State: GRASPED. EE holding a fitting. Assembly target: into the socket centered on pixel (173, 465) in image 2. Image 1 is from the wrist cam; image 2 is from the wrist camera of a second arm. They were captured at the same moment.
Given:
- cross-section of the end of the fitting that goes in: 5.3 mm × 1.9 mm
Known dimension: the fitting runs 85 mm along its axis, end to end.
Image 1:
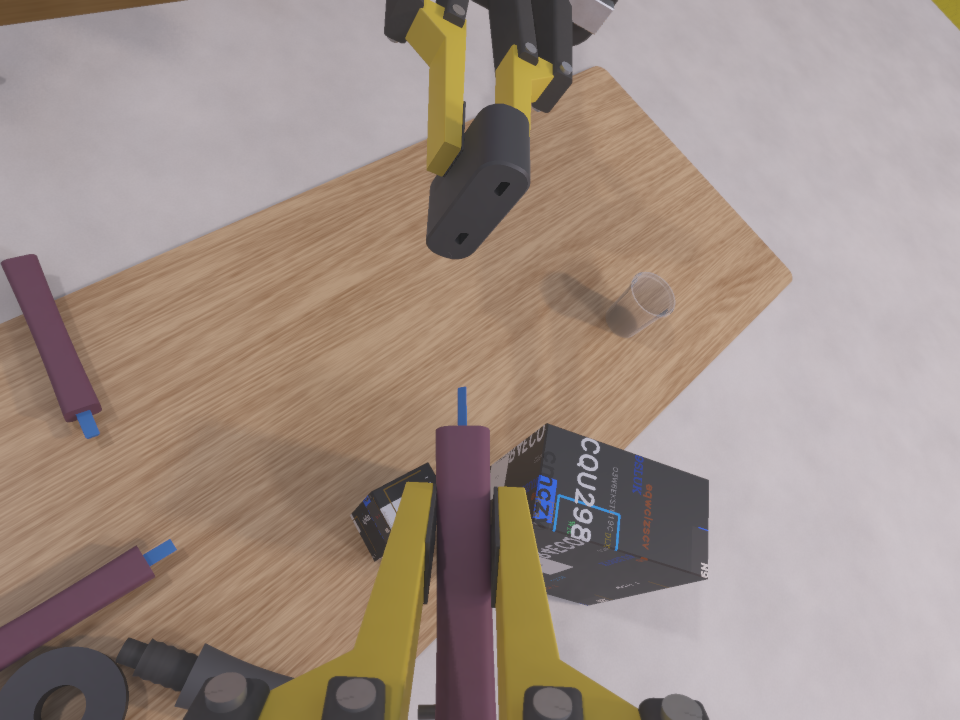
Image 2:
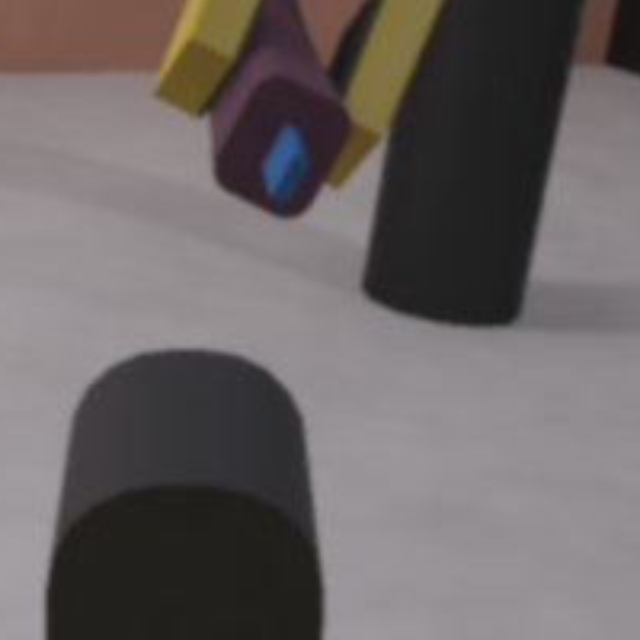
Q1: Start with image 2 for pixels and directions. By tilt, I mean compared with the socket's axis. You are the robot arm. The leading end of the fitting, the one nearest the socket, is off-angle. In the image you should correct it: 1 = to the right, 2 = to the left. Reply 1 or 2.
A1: 2
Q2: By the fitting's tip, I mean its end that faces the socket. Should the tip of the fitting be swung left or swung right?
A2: It should be swung left.
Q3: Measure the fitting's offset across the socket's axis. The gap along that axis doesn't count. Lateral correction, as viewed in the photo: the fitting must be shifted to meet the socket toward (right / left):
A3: Left
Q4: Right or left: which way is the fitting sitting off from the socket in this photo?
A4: right
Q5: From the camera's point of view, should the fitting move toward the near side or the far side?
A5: Toward the far side.
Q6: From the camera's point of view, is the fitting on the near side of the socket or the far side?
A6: The near side.
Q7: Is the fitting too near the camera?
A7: Yes
